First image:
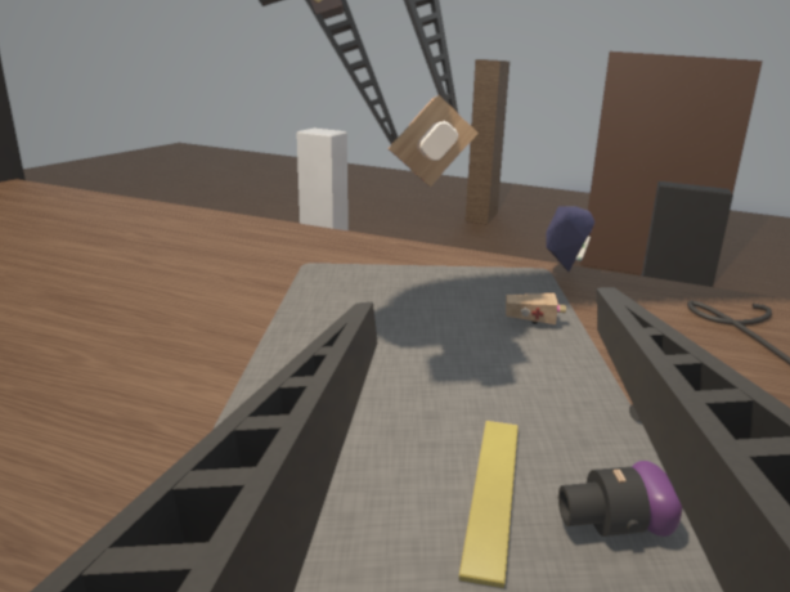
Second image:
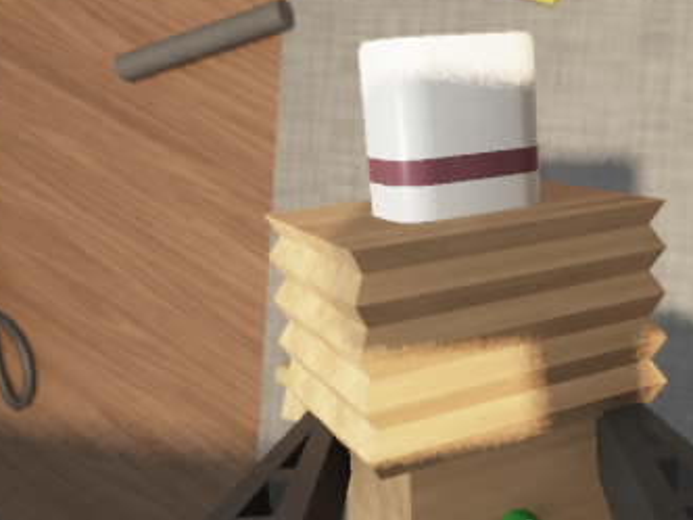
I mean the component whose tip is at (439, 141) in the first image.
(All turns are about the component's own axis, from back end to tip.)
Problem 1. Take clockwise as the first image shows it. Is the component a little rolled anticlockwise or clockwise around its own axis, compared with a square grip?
Anticlockwise
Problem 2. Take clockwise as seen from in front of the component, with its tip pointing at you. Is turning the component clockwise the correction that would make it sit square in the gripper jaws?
Yes
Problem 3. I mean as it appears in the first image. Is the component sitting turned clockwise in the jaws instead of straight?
No
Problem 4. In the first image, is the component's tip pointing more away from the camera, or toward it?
Toward
